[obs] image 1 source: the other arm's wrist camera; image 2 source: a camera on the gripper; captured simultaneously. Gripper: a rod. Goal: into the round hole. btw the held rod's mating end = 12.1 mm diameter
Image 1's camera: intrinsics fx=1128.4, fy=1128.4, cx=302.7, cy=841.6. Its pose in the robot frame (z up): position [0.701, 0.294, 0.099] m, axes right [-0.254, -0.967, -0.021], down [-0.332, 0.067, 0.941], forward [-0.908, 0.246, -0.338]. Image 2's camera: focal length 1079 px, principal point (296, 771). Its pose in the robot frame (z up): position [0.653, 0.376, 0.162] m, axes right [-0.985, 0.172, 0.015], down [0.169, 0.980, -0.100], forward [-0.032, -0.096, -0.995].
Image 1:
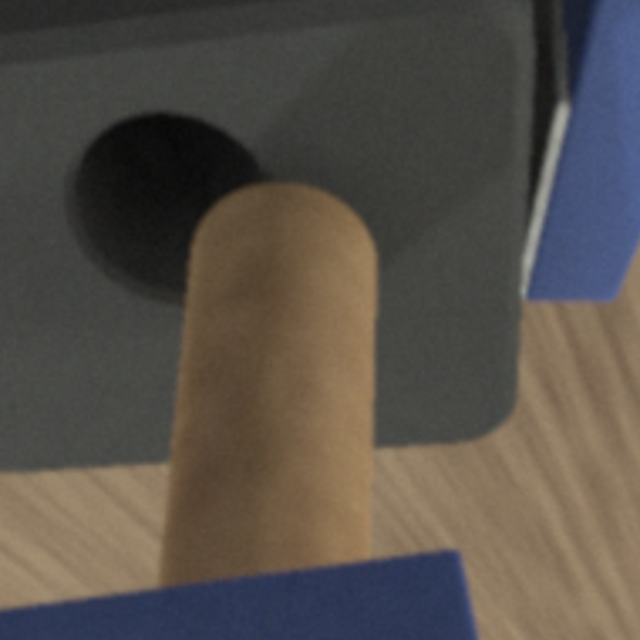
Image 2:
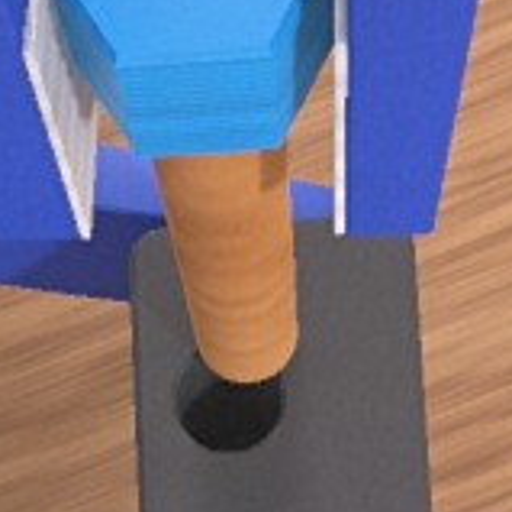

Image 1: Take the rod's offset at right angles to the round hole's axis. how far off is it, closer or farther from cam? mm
farther, 0.8 mm

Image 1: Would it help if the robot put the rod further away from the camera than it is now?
No

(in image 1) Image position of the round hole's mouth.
(174, 215)

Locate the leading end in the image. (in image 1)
(285, 250)

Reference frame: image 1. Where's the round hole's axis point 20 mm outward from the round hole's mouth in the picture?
(147, 457)

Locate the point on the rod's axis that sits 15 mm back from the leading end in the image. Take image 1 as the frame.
(273, 428)

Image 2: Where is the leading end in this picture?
(247, 338)

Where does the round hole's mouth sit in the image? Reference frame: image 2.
(227, 398)

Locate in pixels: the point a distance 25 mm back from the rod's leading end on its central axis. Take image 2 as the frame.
(229, 215)

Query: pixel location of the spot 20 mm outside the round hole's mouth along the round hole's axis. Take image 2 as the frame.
(208, 313)

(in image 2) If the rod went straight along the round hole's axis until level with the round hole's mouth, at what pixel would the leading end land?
(248, 341)

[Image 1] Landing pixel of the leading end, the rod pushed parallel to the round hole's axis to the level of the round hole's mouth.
(285, 243)
